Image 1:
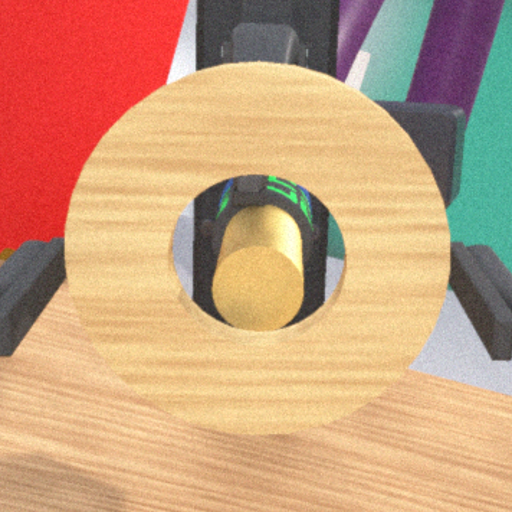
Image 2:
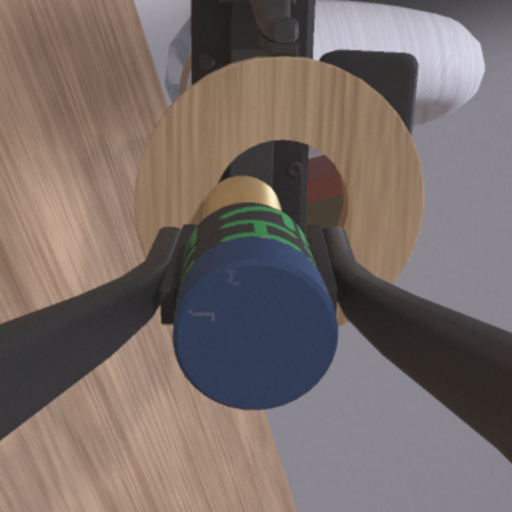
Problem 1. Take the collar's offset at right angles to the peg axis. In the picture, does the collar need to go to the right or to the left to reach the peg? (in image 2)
It needs to go to the left.
